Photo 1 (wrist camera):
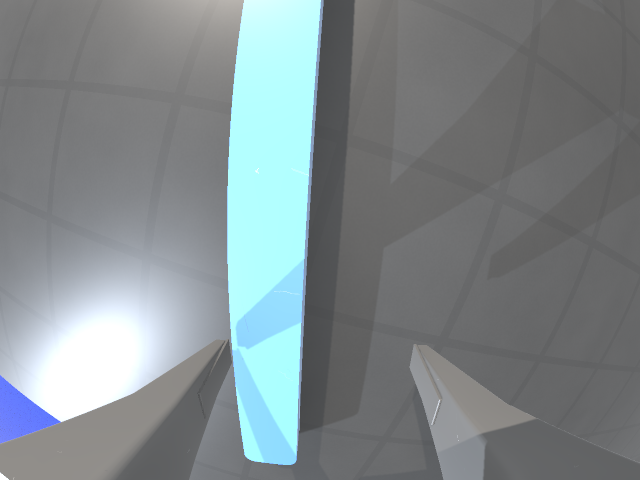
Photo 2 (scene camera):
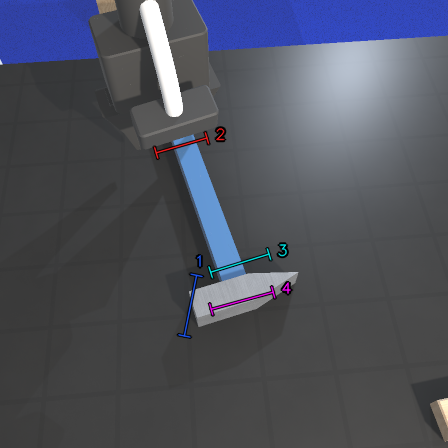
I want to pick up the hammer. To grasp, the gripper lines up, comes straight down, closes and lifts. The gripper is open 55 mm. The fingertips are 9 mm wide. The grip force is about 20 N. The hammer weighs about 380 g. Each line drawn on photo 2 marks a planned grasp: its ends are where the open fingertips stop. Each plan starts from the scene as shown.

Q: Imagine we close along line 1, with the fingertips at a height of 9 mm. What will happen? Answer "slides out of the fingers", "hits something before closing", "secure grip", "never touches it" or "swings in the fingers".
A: slides out of the fingers

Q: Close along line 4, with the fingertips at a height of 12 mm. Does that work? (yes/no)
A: no

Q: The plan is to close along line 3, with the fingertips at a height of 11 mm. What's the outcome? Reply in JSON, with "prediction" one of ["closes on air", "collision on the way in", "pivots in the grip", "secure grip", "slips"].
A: {"prediction": "secure grip"}
